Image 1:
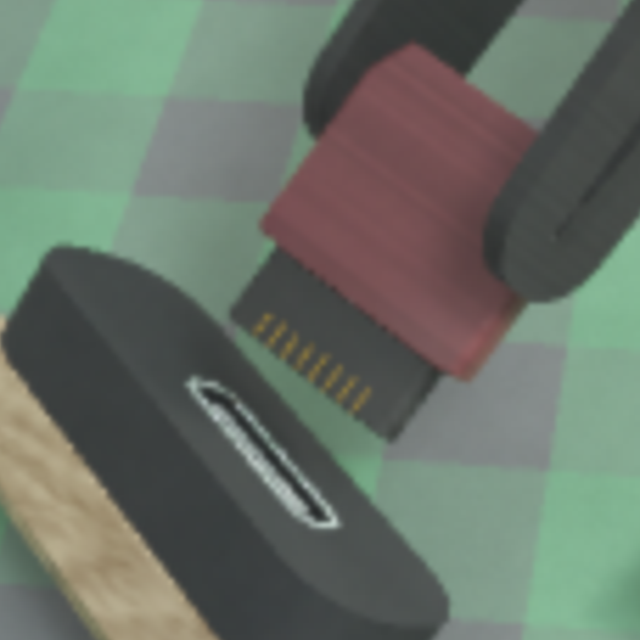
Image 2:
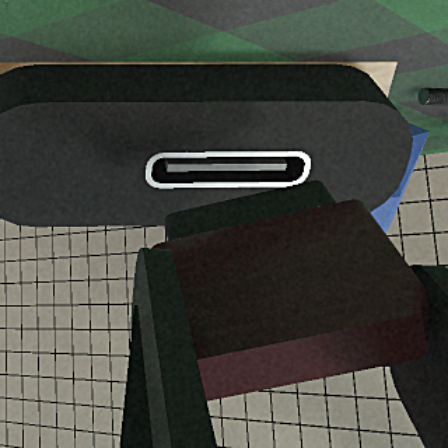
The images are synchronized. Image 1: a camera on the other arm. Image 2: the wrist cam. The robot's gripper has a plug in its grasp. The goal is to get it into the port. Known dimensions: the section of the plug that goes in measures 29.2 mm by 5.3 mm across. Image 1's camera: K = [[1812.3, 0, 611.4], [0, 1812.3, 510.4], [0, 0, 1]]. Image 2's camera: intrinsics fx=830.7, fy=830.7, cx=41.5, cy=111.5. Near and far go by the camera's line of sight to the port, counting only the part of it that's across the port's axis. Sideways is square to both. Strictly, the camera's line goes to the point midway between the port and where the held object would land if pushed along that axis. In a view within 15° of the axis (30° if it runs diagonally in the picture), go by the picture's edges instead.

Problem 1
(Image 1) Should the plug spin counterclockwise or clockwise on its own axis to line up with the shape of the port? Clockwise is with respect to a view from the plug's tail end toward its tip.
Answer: Clockwise
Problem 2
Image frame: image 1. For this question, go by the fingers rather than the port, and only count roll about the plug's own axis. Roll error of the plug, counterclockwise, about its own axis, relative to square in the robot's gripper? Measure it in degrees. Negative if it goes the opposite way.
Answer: 18
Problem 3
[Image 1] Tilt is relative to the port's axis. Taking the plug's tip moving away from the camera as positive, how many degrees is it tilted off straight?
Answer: -13°
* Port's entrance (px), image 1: (262,452)
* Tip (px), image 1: (309,378)
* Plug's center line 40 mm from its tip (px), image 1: (486,134)
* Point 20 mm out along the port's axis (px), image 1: (338,333)
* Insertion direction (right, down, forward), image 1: [-0.56, 0.77, 0.30]
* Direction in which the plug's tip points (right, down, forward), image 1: [-0.60, 0.80, 0.08]
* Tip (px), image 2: (244,209)
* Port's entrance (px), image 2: (228,169)
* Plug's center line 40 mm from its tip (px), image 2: (299,341)
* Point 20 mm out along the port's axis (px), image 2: (256,237)
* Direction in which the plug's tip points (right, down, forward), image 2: [0.04, -0.34, 0.94]
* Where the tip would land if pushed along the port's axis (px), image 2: (227,169)
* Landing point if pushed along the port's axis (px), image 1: (262,451)
